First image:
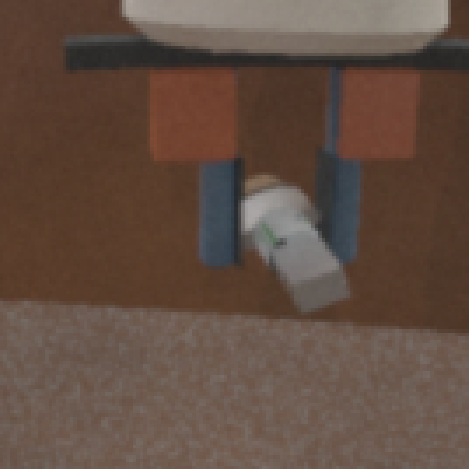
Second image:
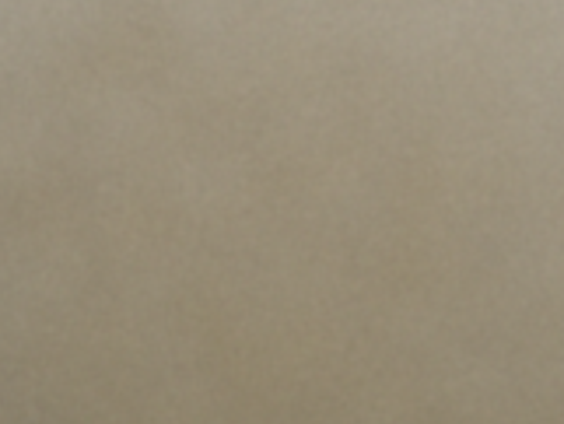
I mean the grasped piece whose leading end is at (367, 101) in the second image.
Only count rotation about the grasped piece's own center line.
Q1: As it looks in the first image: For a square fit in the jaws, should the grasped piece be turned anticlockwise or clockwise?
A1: Clockwise
